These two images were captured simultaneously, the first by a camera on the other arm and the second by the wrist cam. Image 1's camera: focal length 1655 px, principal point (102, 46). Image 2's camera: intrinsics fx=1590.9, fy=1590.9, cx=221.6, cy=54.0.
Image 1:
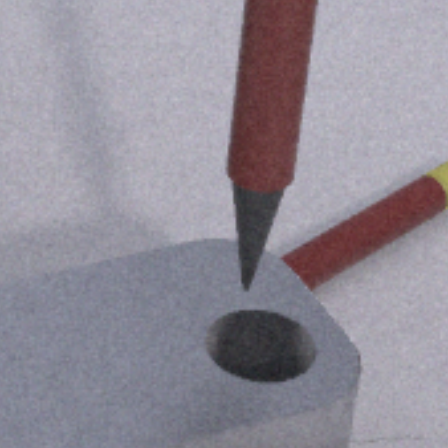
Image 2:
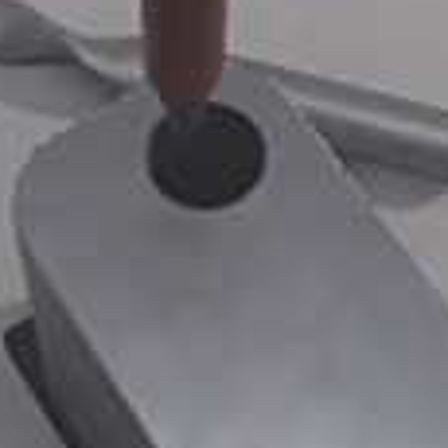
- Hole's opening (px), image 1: (260, 345)
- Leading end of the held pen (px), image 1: (245, 289)
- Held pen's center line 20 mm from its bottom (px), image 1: (261, 164)
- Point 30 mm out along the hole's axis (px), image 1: (284, 159)
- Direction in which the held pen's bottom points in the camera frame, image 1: [-0.05, 0.87, 0.50]
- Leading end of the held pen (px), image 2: (183, 148)
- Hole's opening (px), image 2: (205, 154)
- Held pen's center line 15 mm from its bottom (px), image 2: (183, 83)
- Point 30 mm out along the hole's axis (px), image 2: (209, 21)
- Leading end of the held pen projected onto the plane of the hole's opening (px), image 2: (183, 175)
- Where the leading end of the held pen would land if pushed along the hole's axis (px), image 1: (240, 329)
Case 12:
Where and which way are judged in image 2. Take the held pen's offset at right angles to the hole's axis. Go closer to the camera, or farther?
Farther.
